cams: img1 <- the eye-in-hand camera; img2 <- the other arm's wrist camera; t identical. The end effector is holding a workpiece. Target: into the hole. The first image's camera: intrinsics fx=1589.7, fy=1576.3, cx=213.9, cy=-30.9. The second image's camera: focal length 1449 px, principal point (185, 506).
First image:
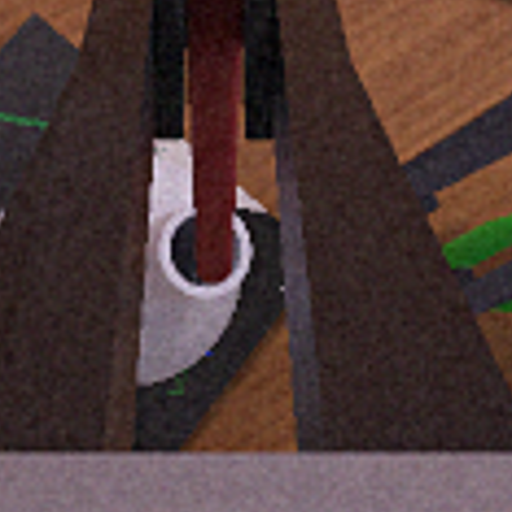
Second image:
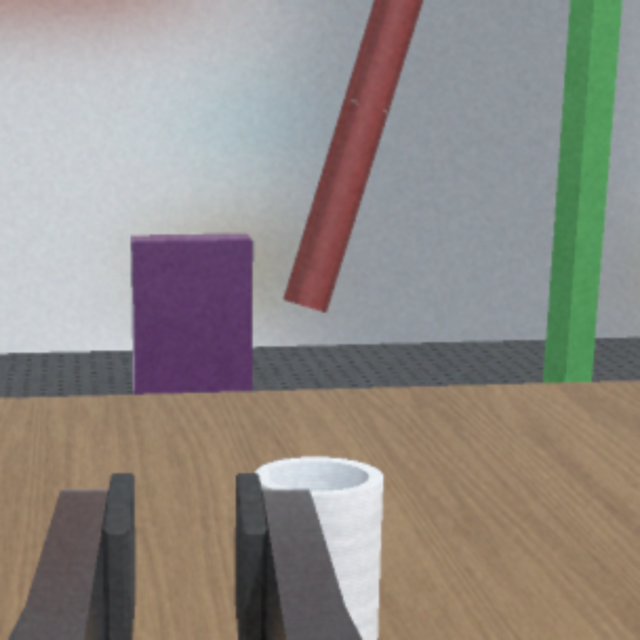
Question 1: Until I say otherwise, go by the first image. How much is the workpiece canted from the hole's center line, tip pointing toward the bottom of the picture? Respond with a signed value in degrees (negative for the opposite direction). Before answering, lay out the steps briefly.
Tip at (214, 266)
50 mm back along its center line: (214, 149)
If it were straight, that would be at (339, 242)
The difference has a component of 92.5 px toward the top of the picture
At about 9.35 px/mm, that's 92.5 / 9.35 = 9.9 mm
Its tail end leans asin(9.9 / 50) = 11° that way, so its tip points toward the bottom of the picture
=> 11

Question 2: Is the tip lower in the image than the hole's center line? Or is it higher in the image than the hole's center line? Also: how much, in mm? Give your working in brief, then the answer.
Tip at (214, 266), hole at (205, 249)
Gap along the axis ≈ 17.6 mm
Pushed straight in, it lands at (182, 272)
Its miss has a component of 23.2 px toward the bottom of the picture
Scale that way ≈ 6.87 px/mm
Offset = 23.2 / 6.87 = 3.4 mm
=> Lower, 3.4 mm

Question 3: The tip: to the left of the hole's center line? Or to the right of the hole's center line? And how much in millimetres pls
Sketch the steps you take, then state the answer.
Tip at (214, 266), hole at (205, 249)
Gap along the axis ≈ 17.6 mm
Pushed straight in, it lands at (182, 272)
Its miss has a component of 23.2 px to the left
Scale that way ≈ 6.6 px/mm
Offset = 23.2 / 6.6 = 3.5 mm
=> Left, 3.5 mm

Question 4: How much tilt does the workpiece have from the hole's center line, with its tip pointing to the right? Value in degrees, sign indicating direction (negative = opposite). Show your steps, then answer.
Tip at (214, 266)
50 mm back along its center line: (214, 149)
If it were straight, that would be at (339, 242)
The difference has a component of 116.2 px to the left
At about 8.95 px/mm, that's 116.2 / 8.95 = 13.0 mm
Its tail end leans asin(13.0 / 50) = 15° that way, so its tip points to the right
=> 15
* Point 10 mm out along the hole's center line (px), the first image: (224, 245)
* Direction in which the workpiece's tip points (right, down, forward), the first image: [0.00, 0.42, 0.91]
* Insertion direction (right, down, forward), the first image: [-0.26, 0.23, 0.94]
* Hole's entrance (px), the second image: (318, 475)
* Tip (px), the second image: (304, 306)
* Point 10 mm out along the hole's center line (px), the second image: (320, 385)
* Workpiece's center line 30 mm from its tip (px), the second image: (390, 27)
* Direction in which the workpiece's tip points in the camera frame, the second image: [-0.28, 0.94, 0.16]
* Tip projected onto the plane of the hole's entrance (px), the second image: (301, 463)

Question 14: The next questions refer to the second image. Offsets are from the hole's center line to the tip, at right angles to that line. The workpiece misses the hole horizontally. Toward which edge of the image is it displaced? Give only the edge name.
left

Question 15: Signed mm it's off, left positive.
1.9 mm
